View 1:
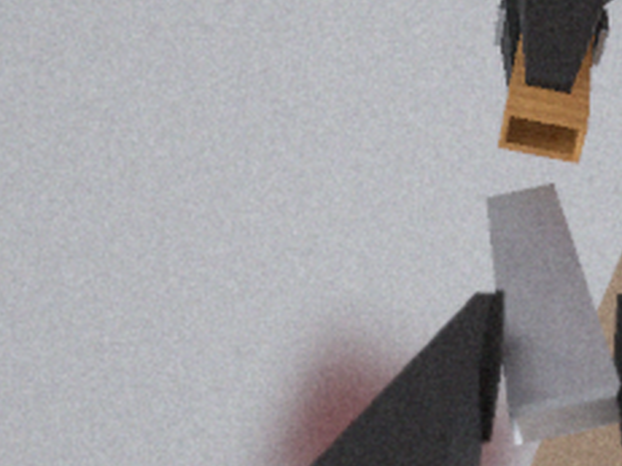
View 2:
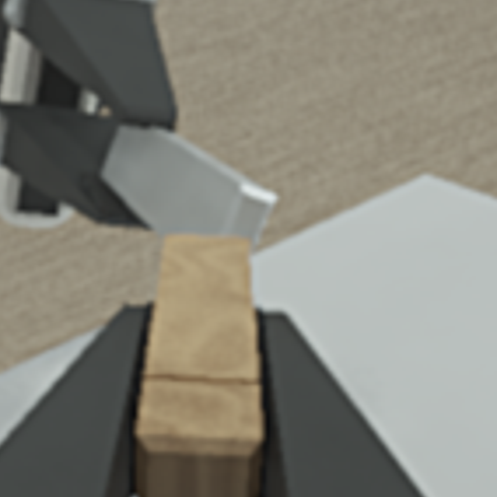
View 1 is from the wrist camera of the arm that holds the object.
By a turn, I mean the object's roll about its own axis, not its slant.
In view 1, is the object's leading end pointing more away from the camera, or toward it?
Away
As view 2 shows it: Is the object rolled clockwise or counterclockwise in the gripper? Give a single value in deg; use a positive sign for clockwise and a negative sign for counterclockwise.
12
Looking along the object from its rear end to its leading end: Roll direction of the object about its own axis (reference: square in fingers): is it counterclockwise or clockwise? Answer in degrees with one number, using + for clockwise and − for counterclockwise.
-12
